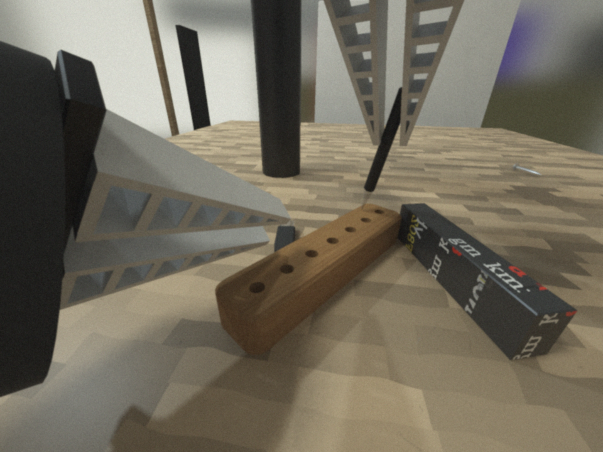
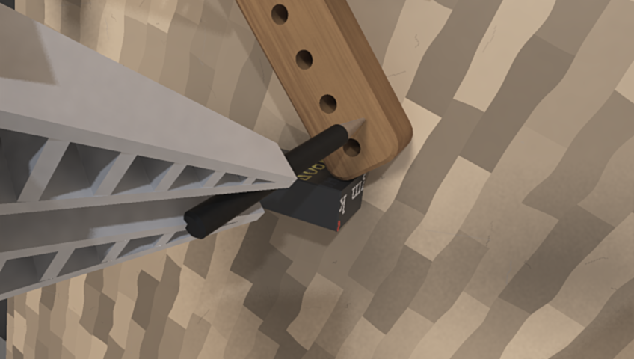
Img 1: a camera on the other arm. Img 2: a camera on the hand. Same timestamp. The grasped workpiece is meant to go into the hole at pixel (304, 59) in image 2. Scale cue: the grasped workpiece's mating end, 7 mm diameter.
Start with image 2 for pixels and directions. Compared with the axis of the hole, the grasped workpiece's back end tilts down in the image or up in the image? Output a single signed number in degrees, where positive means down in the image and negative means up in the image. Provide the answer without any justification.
3
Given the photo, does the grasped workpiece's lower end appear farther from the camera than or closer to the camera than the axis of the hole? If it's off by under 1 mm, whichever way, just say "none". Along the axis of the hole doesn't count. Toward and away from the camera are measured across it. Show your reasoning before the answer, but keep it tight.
Image 2: tip at x=363, y=119, hole at x=304, y=59
Image 1: tip at x=361, y=208, hole at x=350, y=229
Let g be the gap along the axis, d the offset away from image 2's camera, and s the offset downward in image 2
s ≈ 30.4 mm
In image 2 it looks -18.2 mm out along the axis: 0.48 g + 0.87 d - 0.15 s = -18.2
In image 1 it looks 17.9 mm out along the axis: 0.88 g - 0.31 d + 0.37 s = 17.9
Solving: g = 1.7 mm, d = -16.6 mm
So: closer
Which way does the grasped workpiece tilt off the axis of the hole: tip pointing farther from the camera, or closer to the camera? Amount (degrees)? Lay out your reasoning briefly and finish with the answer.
If it were straight, the grasped workpiece would be seen about 24° from end-on
It's seen about 36° from end-on
Its back end leans 36 - 24 = 12° farther from the camera, so its tip points closer to the camera
So: closer, 12°
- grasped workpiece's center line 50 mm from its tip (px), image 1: x=383, y=148
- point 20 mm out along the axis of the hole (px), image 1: x=353, y=203
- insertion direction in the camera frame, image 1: [-0.01, 0.89, 0.46]
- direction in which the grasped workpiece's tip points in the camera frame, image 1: [-0.17, 0.81, 0.57]
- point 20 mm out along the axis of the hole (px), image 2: x=278, y=65
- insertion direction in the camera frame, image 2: [0.44, -0.32, 0.84]
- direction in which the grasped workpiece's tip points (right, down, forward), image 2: [0.58, -0.41, 0.70]
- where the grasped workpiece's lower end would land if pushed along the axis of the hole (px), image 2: x=365, y=118
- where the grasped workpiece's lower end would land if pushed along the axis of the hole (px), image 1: x=361, y=210
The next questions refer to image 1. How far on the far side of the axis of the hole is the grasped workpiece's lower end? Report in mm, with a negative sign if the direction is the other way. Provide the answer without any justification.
34.2
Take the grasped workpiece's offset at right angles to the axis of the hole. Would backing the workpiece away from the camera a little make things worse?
Yes
